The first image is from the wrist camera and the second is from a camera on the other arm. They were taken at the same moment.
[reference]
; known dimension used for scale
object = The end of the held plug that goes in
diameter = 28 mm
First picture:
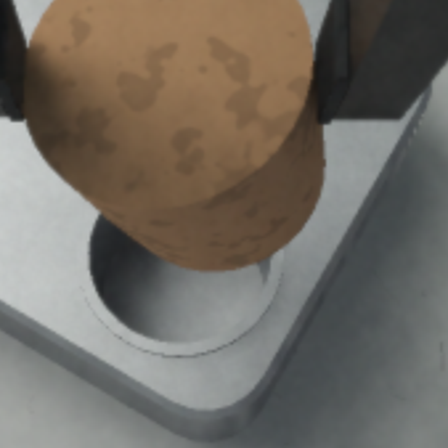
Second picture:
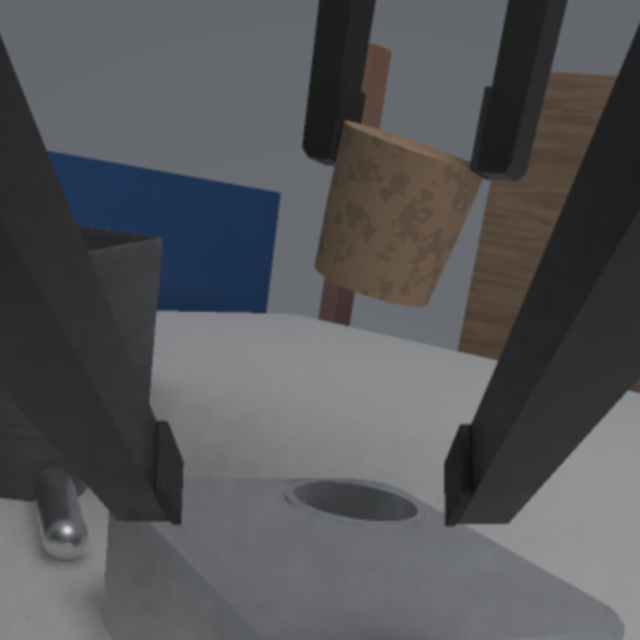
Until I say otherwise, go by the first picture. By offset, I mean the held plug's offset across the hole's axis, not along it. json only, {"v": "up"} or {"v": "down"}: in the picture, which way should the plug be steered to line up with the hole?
{"v": "up"}
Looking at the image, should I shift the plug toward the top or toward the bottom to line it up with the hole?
Shift it toward the top of the image.
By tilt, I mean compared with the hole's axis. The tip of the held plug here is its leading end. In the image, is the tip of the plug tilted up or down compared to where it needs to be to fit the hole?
down
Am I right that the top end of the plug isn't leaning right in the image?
Yes
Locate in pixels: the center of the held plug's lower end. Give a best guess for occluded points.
(219, 169)
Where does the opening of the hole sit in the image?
(179, 253)
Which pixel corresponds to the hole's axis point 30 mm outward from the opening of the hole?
(174, 194)
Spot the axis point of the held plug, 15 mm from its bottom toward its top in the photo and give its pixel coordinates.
(191, 119)
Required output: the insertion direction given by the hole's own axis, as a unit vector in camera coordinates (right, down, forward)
[0.02, 0.30, 0.95]
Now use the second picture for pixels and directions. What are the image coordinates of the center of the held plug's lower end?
(371, 284)
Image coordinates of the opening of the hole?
(355, 500)
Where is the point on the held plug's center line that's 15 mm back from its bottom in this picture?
(394, 212)
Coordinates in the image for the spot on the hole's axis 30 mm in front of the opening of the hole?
(377, 366)
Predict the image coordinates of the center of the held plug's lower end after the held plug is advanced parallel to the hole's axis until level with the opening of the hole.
(338, 492)
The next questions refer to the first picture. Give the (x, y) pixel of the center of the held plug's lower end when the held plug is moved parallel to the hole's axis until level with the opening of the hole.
(217, 266)
